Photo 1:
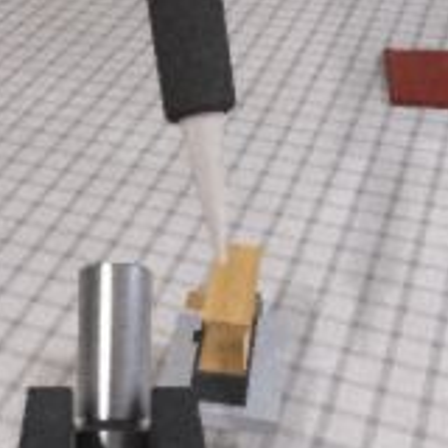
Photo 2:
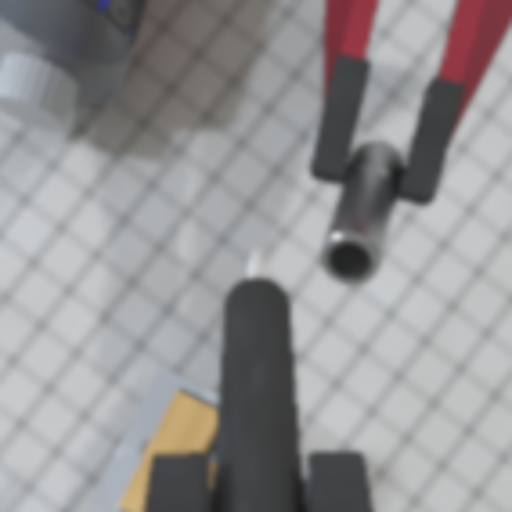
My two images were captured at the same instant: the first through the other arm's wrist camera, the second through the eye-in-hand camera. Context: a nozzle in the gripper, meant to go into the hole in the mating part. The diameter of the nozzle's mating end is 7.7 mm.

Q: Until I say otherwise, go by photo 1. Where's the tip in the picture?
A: (221, 263)

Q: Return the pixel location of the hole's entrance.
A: (115, 269)

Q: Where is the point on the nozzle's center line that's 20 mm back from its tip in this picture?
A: (205, 147)

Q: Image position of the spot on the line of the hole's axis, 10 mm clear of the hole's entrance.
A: (116, 212)

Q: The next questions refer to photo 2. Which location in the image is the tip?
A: (257, 251)

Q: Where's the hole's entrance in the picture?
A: (349, 261)

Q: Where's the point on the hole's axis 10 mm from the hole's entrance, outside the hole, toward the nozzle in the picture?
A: (341, 289)

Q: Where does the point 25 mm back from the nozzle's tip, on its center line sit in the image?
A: (257, 305)

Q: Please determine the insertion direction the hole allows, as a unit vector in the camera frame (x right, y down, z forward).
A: [0.21, -0.70, 0.68]

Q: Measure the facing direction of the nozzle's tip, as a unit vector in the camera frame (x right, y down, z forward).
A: [-0.02, -0.57, 0.82]

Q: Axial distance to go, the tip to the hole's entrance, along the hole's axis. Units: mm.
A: 1.9 mm

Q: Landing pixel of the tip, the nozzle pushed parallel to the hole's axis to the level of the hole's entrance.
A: (259, 246)

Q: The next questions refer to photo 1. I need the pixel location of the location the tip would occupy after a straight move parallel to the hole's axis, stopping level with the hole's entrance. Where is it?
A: (221, 273)

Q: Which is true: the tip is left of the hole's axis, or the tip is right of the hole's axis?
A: right

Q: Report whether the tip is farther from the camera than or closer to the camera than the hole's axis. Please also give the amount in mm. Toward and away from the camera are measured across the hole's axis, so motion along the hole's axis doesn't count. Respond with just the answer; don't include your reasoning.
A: 3.5 mm farther

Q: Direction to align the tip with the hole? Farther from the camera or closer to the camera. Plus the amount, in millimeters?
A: 3.5 mm closer

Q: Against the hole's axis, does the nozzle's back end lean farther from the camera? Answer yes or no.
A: no

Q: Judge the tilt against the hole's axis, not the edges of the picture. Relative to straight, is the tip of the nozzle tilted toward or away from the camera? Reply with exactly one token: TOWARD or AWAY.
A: AWAY

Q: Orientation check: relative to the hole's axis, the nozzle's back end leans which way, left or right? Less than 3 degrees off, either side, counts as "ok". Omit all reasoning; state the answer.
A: left

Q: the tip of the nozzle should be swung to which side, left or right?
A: left

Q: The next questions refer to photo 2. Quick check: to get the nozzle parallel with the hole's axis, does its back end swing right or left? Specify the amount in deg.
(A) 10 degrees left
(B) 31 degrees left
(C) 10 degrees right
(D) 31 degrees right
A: A

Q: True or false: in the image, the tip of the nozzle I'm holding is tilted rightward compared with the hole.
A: False
